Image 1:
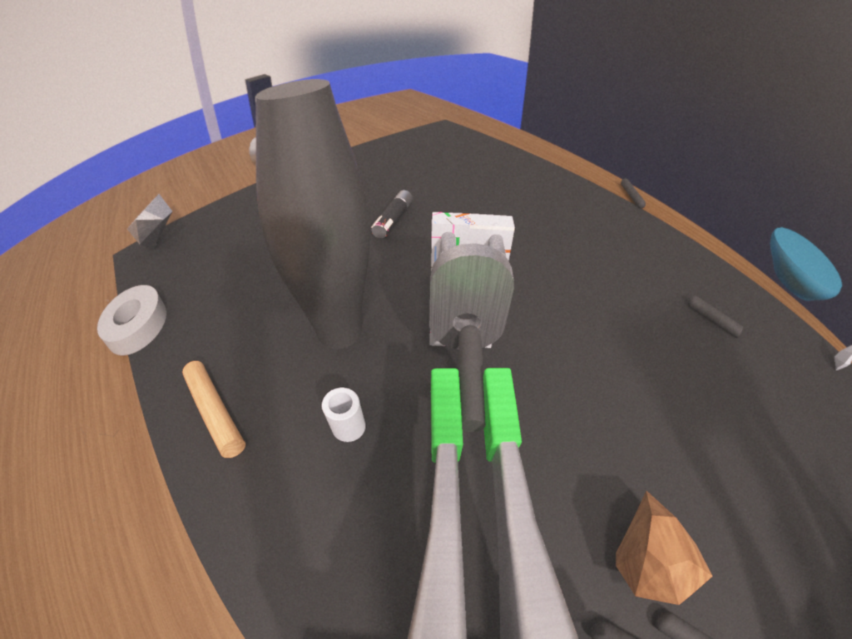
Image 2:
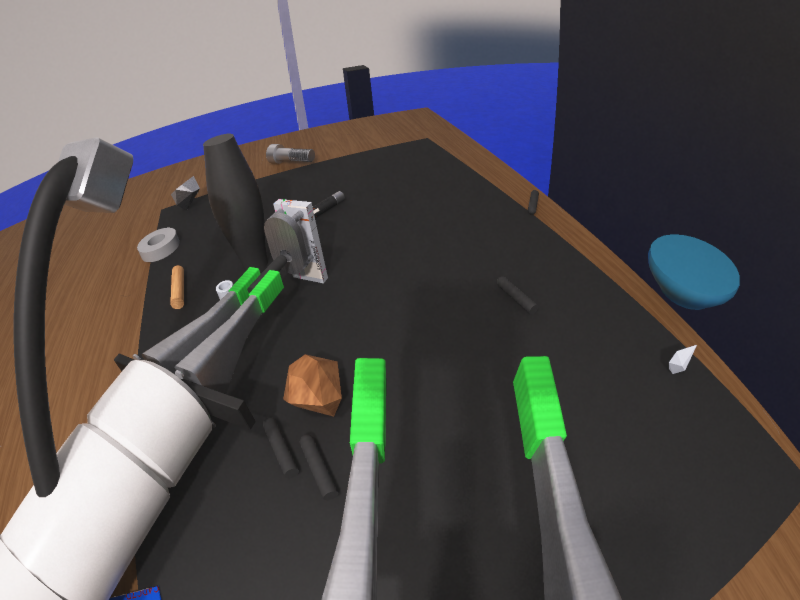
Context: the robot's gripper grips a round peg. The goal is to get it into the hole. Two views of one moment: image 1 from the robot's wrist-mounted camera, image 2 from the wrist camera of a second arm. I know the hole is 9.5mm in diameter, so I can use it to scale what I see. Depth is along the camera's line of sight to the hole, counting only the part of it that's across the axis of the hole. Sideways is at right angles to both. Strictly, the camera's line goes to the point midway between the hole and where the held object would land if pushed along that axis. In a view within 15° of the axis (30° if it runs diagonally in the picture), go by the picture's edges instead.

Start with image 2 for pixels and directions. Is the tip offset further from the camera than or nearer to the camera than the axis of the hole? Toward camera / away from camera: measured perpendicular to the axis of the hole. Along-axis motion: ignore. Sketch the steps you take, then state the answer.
Image 2: tip at [284, 257], hole at [286, 255]
Image 1: tip at [469, 327], hole at [467, 323]
Let g be the gap along the axis, d the offset away from image 2's camera, and s the offset to the right in image 2
s ≈ 0.0 mm
In image 2 it looks 1.5 mm out along the axis: 0.78 g + 0.62 d = 1.5
In image 1 it looks 0.9 mm across the axis (right is positive): -0.8 d + 0.6 s = 0.9
Solving: g = 2.8 mm, d = -1.1 mm
Final answer: nearer
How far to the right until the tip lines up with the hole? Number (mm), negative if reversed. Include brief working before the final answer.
Tip at [284, 257], hole at [286, 255]
Gap along the axis ≈ 2.8 mm
Pushed straight in, it lands at [286, 255]
Its miss has a component of 0.0 px to the right
Scale that way ≈ 1.44 px/mm
Offset = 0.0 / 1.44 = 0.0 mm
Final answer: 0.0
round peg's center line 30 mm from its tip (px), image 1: [471, 402]
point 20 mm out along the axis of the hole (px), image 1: [468, 369]
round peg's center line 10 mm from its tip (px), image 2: [276, 266]
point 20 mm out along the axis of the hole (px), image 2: [269, 273]
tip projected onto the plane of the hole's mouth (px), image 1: [469, 321]
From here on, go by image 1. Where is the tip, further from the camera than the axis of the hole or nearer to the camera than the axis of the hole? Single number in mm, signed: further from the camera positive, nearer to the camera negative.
-0.6
